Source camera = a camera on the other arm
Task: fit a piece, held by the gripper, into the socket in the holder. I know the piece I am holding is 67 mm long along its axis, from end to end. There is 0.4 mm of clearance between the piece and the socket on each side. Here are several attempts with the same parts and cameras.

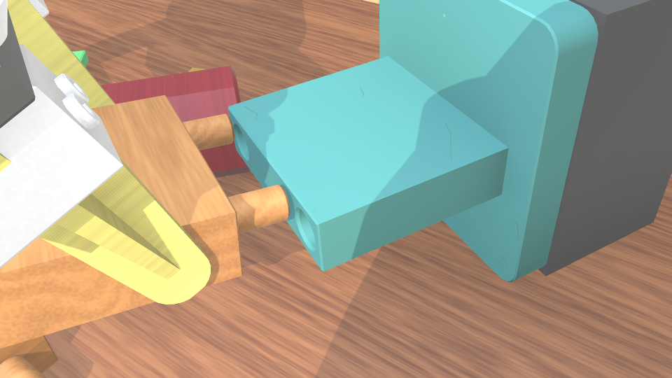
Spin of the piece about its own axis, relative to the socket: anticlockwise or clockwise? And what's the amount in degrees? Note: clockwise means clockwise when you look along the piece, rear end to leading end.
anticlockwise, 4°
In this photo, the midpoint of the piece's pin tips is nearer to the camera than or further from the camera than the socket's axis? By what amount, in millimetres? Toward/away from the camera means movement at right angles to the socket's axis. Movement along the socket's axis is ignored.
further, 3.6 mm
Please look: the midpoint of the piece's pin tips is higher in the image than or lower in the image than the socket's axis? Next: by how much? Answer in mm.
higher, 6.1 mm
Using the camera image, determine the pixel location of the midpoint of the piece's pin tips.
x=254, y=161
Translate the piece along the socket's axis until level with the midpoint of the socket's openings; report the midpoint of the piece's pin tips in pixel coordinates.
x=258, y=160
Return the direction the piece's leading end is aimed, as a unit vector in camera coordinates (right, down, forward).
[0.90, -0.23, 0.37]
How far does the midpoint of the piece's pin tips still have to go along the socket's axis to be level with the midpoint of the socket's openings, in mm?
1.1 mm

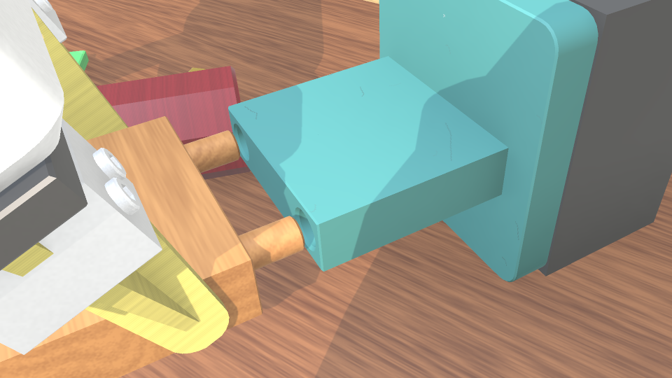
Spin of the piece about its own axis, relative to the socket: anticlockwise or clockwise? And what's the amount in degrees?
0°
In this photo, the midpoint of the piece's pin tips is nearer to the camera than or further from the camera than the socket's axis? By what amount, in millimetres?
0.0 mm
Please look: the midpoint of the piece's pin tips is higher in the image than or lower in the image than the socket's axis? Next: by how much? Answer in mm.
0.0 mm
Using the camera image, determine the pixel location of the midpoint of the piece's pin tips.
x=263, y=184
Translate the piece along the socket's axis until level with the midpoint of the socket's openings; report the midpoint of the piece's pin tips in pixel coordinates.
x=270, y=182
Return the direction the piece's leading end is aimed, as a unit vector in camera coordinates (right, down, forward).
[0.88, -0.34, 0.34]
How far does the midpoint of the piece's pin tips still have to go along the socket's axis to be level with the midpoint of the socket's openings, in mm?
1.8 mm

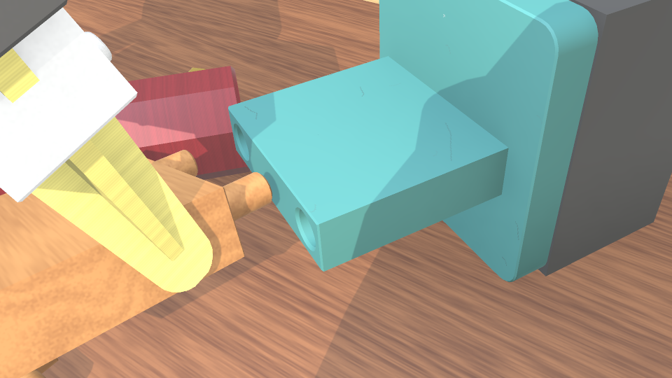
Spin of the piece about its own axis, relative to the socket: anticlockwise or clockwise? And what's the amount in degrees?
anticlockwise, 19°
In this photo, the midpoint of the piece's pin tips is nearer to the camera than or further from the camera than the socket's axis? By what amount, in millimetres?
further, 12.5 mm
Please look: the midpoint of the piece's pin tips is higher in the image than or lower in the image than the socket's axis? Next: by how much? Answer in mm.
higher, 5.9 mm
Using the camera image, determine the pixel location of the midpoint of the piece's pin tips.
x=224, y=173
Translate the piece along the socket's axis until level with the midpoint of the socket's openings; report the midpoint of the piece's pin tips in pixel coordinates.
x=251, y=163
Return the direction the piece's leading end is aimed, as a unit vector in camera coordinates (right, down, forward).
[0.76, -0.39, 0.52]
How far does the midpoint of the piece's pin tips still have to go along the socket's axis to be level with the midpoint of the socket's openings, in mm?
7.7 mm

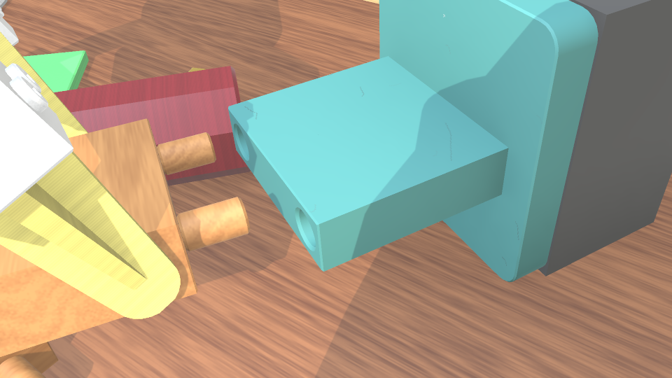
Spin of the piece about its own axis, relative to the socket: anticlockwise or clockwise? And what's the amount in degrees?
anticlockwise, 11°
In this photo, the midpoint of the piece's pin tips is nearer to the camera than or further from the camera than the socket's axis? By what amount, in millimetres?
further, 0.3 mm
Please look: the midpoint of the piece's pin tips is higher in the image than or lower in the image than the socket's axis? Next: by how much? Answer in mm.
higher, 4.7 mm
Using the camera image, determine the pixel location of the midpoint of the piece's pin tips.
x=227, y=176
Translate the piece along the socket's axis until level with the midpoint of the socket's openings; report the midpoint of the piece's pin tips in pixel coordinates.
x=263, y=163
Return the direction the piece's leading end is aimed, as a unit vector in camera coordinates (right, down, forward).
[0.93, -0.28, 0.25]
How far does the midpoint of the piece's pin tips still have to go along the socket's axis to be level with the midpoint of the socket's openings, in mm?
9.5 mm

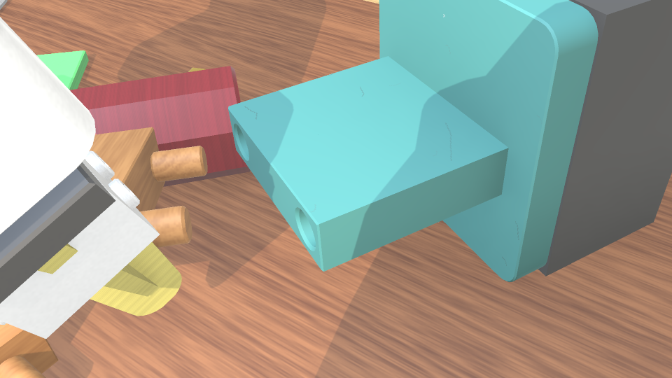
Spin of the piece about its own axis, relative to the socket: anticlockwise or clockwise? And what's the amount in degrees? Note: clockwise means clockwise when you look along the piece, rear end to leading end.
anticlockwise, 17°
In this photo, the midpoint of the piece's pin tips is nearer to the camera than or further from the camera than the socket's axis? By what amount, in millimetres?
further, 5.9 mm
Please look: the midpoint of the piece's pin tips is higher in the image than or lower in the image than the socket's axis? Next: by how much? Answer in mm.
higher, 4.6 mm
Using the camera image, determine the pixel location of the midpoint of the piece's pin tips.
x=197, y=188
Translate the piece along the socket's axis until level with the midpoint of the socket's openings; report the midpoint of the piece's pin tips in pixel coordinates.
x=258, y=166
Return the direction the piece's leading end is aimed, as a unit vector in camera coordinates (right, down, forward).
[0.99, -0.14, 0.05]
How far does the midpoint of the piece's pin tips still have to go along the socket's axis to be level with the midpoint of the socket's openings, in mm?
16.3 mm

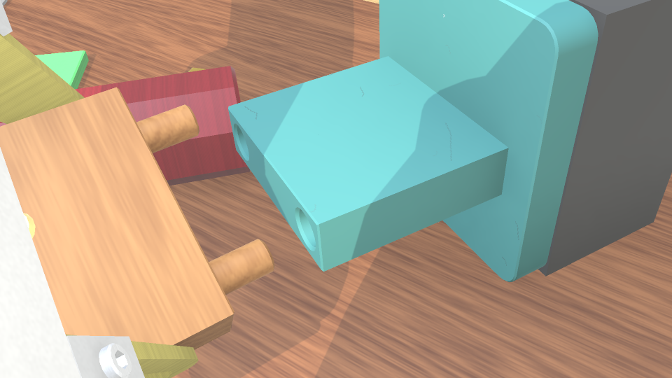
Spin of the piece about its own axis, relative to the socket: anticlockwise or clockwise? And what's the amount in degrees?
clockwise, 29°
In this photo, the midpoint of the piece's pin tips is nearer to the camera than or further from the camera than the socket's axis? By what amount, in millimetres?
nearer, 0.6 mm
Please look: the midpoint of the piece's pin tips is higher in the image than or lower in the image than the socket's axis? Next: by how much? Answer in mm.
higher, 2.9 mm
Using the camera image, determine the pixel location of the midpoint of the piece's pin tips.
x=228, y=184
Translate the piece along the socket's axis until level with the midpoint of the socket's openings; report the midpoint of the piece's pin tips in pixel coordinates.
x=266, y=170
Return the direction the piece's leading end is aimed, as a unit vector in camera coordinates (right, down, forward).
[0.84, -0.39, 0.37]
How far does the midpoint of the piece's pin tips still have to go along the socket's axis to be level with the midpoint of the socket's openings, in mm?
9.9 mm

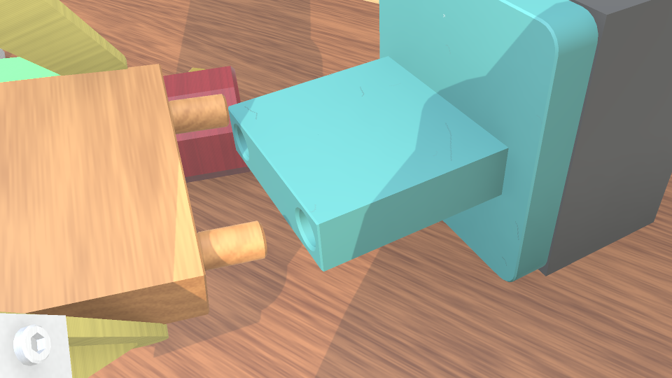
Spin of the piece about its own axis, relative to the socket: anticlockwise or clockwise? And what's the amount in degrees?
clockwise, 16°
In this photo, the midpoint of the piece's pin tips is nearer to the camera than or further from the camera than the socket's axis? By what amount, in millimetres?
nearer, 5.6 mm
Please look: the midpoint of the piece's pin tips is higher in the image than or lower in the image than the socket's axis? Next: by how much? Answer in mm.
higher, 4.9 mm
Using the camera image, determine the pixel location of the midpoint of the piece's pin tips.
x=243, y=169
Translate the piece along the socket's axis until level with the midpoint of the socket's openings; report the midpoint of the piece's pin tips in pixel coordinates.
x=268, y=160
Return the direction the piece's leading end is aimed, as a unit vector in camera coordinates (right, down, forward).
[0.95, -0.17, 0.27]
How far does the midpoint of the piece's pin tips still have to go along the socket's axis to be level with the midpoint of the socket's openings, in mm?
6.4 mm

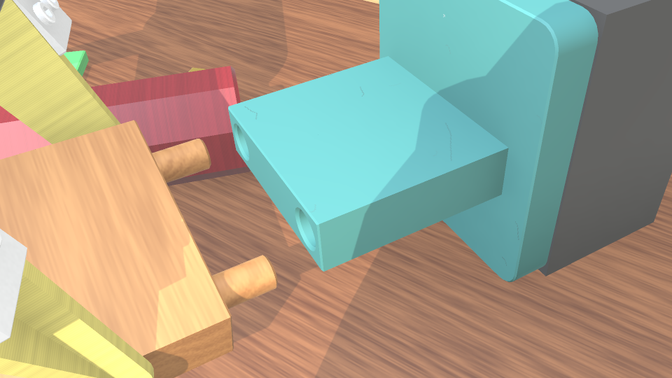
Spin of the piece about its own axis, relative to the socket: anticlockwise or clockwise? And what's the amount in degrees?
clockwise, 15°
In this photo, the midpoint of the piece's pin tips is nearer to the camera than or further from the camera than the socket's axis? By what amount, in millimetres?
further, 3.2 mm
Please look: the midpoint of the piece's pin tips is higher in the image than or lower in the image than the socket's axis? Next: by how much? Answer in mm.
lower, 3.1 mm
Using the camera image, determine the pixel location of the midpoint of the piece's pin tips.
x=236, y=208
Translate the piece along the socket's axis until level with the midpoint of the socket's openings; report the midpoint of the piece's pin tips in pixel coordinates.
x=271, y=194
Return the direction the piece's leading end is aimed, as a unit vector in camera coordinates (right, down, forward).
[0.87, -0.33, 0.37]
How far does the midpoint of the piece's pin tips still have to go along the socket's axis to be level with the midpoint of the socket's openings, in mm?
9.5 mm
